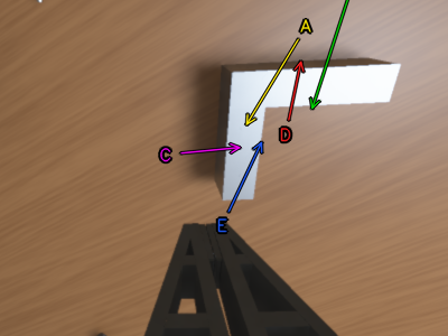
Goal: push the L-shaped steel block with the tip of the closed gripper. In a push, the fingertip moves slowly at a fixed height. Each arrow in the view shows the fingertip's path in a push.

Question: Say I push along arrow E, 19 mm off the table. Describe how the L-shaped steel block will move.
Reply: It slides along with almost no turn.
